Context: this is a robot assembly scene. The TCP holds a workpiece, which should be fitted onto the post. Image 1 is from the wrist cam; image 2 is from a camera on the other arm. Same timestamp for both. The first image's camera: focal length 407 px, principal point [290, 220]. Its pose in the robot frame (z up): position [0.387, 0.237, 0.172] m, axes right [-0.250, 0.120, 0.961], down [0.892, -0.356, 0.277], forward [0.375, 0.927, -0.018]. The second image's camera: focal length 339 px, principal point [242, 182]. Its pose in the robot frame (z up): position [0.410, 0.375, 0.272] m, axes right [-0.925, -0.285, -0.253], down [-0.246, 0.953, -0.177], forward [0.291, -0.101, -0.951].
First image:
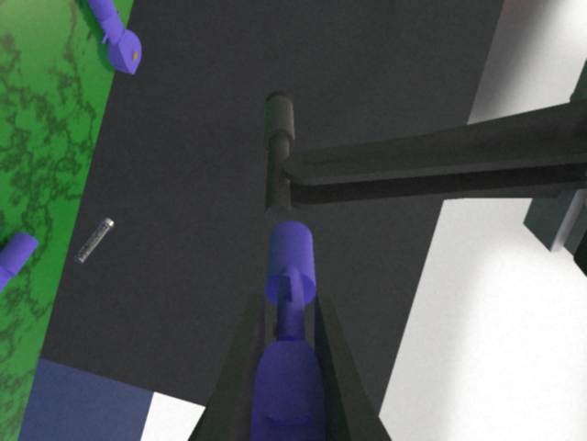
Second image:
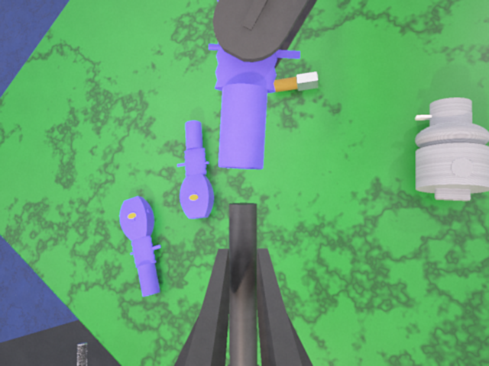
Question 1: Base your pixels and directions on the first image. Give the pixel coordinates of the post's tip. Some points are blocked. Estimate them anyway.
[277, 216]
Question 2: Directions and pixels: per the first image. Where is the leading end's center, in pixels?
[290, 238]
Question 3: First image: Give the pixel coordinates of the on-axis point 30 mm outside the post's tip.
[276, 277]
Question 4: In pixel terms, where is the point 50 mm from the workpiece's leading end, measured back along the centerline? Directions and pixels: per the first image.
[290, 369]
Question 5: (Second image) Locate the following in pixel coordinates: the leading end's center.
[240, 168]
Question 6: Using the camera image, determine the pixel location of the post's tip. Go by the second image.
[242, 203]
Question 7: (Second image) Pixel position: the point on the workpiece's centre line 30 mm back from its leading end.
[245, 72]
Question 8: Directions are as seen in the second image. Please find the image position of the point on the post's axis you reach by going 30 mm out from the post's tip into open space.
[242, 112]
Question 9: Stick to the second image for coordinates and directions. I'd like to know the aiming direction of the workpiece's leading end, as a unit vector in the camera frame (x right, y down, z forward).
[-0.05, 1.00, 0.01]
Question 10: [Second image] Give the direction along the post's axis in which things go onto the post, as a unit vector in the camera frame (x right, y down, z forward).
[0.00, 1.00, 0.02]
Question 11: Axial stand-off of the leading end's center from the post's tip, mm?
11.6 mm
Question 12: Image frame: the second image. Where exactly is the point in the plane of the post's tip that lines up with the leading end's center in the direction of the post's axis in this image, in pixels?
[240, 204]
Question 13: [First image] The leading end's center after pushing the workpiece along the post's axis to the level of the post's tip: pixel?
[290, 216]
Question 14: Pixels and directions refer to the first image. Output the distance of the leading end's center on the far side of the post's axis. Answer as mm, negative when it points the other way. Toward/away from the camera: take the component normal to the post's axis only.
0.4
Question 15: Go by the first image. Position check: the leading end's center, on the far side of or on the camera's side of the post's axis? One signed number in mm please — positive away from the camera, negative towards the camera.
0.4
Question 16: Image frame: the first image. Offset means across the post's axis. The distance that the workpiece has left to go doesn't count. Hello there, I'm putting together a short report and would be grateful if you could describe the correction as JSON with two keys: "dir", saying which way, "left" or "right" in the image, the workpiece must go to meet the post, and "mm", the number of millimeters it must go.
{"dir": "left", "mm": 4.4}
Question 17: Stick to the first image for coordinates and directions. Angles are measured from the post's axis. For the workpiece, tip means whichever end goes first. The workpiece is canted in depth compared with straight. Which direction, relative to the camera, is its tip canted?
Away from the camera
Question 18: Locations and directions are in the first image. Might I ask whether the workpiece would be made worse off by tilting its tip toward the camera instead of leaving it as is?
No
